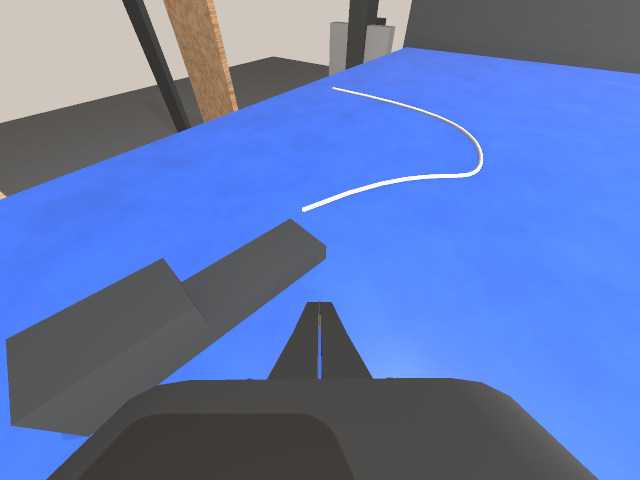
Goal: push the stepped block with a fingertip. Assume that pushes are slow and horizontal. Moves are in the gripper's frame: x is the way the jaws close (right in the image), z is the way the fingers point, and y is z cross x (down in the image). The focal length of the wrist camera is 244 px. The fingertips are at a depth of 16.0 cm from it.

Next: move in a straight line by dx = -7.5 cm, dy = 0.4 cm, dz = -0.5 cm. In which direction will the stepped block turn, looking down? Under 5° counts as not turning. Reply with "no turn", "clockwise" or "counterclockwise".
counterclockwise

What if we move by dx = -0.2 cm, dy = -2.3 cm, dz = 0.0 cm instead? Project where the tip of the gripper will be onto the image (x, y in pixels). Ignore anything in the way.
(315, 274)
